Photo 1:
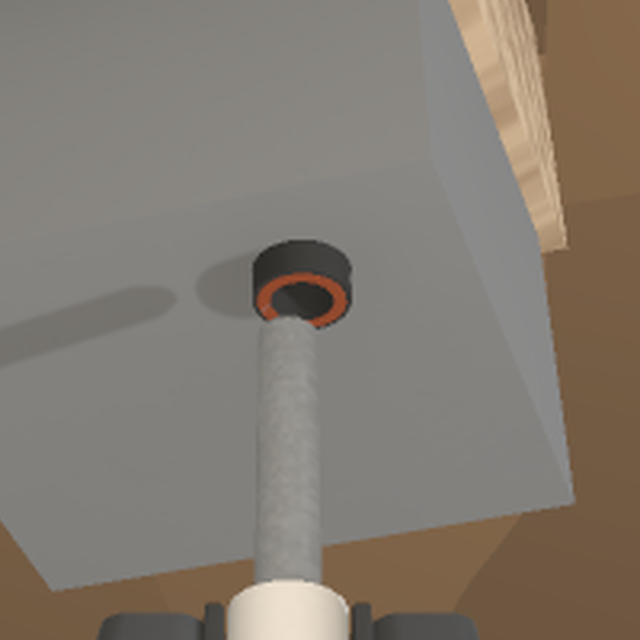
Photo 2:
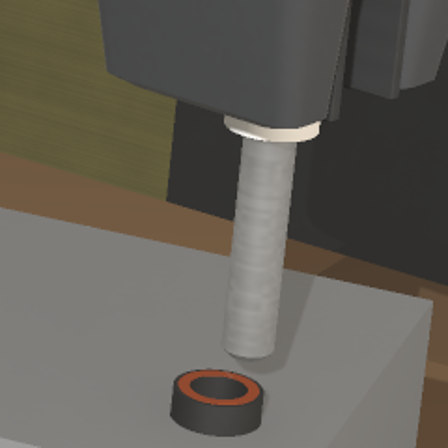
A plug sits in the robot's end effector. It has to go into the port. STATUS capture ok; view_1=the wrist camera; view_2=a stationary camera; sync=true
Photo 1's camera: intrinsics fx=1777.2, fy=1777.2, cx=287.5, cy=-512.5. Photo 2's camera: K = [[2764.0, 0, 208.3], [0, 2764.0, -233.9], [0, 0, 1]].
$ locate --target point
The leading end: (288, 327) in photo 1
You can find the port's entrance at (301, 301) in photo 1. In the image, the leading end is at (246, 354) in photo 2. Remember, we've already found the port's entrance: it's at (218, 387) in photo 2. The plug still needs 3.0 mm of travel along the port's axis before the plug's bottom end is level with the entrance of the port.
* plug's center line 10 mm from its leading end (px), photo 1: (288, 475)
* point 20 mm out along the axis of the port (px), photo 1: (304, 608)
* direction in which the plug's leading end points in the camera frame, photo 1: [0.00, -0.53, 0.85]
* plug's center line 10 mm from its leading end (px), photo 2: (260, 228)
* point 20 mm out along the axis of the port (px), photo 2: (245, 135)
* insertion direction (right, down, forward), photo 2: [-0.10, 0.98, 0.19]
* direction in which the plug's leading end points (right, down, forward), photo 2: [-0.10, 0.98, 0.19]
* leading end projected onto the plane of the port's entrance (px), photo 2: (242, 390)
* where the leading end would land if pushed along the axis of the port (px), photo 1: (288, 287)
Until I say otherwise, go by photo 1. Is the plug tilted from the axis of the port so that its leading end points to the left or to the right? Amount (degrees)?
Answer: 0 deg
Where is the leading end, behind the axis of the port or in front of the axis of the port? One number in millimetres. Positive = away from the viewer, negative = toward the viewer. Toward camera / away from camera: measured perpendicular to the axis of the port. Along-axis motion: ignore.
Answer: -2
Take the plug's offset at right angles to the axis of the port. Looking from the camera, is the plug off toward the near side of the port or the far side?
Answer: Near side
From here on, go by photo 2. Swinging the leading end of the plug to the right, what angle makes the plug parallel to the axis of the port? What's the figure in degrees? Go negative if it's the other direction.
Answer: 0
